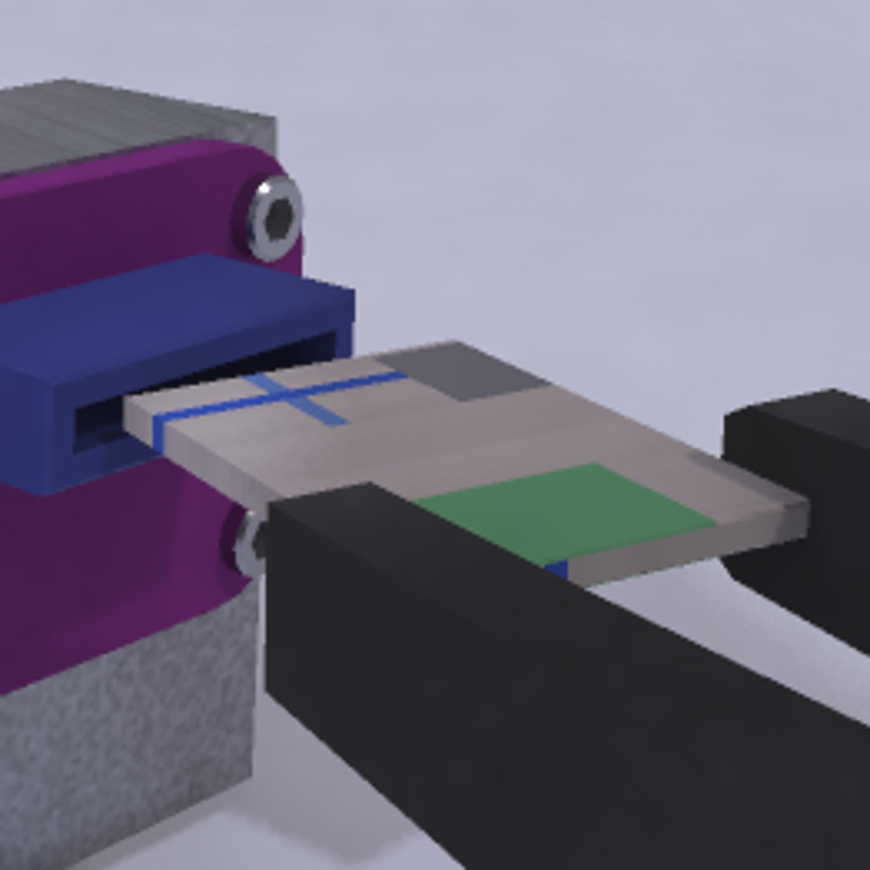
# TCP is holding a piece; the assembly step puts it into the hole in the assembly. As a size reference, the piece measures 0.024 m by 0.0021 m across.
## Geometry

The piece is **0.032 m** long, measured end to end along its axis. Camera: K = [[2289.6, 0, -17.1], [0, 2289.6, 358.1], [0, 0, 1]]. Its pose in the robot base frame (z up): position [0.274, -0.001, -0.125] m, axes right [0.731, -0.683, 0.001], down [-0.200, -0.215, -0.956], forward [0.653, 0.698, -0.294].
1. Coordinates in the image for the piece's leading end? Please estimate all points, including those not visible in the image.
[293, 382]
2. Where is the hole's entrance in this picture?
[212, 388]
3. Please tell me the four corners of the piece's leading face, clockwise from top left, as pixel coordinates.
[123, 396], [453, 338], [452, 369], [123, 429]
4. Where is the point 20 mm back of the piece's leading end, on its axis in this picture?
[485, 485]
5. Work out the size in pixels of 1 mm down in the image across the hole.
15.8
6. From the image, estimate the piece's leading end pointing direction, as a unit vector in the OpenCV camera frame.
[-0.41, -0.27, 0.87]
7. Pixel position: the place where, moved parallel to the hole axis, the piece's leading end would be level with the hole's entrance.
[245, 368]
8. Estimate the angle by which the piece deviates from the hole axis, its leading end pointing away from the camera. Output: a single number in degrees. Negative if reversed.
17
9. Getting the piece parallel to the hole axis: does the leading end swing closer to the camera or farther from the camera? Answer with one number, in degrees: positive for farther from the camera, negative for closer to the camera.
-17
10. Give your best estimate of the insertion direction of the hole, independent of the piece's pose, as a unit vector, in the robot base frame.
[0.00, 1.00, 0.00]
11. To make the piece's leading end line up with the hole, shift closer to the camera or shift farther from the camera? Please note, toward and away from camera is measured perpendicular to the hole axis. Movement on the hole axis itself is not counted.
Closer
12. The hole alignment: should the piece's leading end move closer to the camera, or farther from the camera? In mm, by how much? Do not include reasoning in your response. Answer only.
3 mm closer
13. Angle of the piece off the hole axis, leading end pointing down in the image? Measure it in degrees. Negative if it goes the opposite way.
-7
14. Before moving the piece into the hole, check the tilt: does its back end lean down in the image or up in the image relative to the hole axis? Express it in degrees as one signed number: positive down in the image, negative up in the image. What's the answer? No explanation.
7
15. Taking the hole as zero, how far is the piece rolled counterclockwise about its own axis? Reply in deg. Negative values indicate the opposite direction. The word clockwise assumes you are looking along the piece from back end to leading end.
2
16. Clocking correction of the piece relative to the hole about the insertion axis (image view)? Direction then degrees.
CW 2 deg
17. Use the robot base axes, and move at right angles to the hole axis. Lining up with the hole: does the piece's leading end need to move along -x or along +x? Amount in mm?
3 mm -x
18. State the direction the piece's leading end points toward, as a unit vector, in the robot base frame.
[0.32, 0.95, 0.01]
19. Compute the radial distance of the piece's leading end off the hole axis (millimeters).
3
